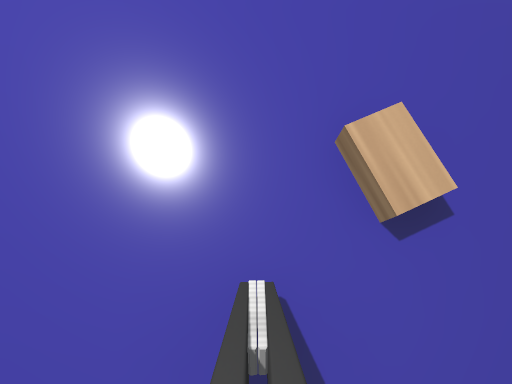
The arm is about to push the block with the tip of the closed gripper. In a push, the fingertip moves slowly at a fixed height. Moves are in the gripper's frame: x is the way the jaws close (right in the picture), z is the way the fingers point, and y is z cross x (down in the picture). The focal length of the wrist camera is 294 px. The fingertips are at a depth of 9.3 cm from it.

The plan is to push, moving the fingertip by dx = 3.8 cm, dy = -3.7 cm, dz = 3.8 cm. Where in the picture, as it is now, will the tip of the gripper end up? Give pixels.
[358, 137]

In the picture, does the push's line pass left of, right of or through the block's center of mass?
Left of it

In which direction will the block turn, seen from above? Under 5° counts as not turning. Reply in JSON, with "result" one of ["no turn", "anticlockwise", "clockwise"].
{"result": "clockwise"}

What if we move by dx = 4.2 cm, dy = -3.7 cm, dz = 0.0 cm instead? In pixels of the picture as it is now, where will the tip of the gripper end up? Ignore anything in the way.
[422, 189]

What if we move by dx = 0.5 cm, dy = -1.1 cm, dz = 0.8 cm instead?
[272, 248]
